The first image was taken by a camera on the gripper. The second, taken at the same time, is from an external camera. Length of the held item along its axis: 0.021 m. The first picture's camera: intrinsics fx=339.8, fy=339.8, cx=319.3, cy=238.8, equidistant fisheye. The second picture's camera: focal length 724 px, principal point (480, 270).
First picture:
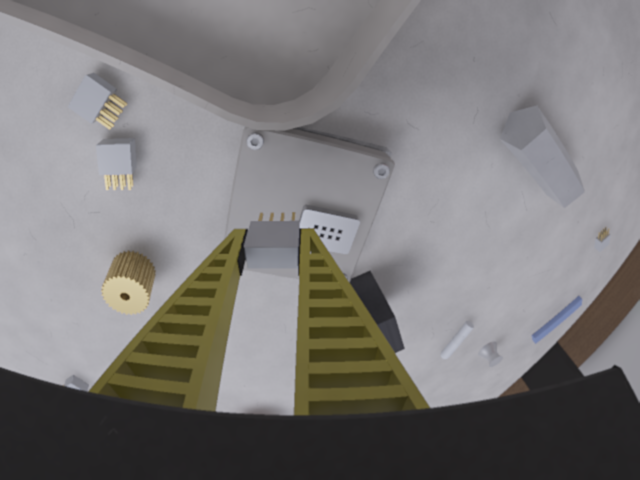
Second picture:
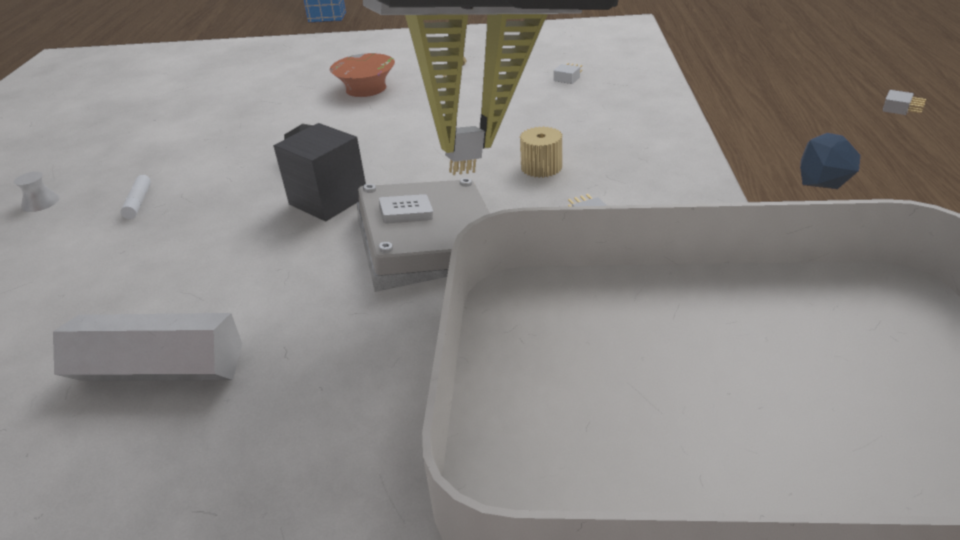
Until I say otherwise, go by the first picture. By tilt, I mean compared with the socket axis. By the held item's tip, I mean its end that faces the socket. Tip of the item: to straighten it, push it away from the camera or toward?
Away
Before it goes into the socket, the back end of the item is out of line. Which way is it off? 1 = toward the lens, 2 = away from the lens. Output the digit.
2
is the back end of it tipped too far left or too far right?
left
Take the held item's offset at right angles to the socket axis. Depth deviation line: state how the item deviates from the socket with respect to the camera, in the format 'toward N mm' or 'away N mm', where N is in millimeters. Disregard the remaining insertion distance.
toward 22 mm
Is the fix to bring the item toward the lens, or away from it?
Away from the lens, 22 mm.
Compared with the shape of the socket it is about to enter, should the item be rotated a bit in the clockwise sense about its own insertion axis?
Yes
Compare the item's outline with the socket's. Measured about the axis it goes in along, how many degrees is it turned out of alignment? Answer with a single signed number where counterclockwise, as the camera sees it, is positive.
+15 degrees
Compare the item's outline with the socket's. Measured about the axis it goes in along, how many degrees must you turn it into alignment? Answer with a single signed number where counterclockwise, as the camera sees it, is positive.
-15 degrees
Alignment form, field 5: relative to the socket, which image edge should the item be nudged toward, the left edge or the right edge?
Right edge
